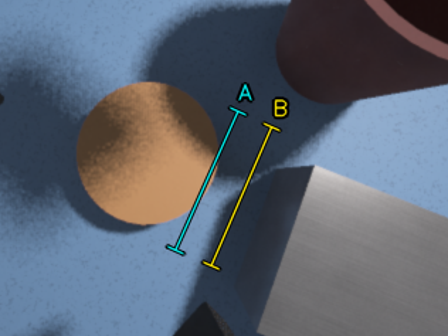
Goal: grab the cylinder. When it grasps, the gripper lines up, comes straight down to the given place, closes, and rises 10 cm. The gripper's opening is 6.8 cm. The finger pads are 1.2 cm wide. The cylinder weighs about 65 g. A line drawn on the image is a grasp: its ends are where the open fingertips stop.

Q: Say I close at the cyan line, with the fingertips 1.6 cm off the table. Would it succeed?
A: No
